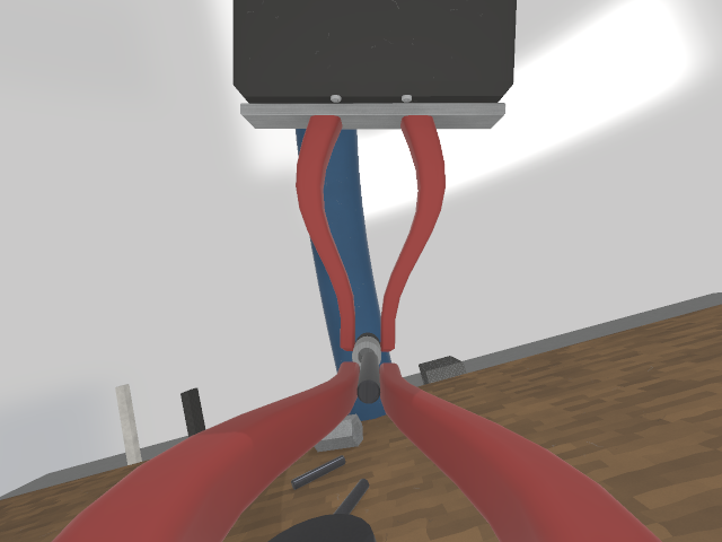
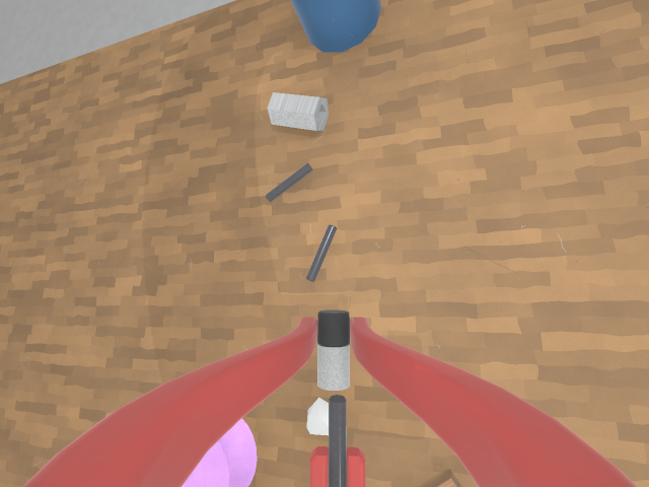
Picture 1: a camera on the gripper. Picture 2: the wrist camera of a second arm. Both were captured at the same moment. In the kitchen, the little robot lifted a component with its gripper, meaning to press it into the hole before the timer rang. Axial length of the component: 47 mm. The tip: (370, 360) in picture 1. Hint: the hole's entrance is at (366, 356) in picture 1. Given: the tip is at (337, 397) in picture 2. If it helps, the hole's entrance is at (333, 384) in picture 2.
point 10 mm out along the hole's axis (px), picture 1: (366, 361)
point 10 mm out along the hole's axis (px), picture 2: (333, 409)
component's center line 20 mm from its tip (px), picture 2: (337, 446)
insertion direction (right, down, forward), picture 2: [0.00, -0.99, 0.10]
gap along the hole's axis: 5.5 mm
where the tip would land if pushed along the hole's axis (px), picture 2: (337, 384)
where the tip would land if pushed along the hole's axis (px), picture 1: (370, 357)
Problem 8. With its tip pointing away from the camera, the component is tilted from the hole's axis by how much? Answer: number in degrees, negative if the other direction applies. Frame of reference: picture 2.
0
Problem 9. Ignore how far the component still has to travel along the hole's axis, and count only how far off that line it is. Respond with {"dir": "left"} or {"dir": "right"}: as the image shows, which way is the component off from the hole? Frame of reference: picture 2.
{"dir": "right"}
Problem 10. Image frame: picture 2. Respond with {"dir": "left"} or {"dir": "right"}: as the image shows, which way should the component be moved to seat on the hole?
{"dir": "left"}
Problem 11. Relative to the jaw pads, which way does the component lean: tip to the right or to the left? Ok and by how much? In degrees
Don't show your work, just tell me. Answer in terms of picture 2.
0°
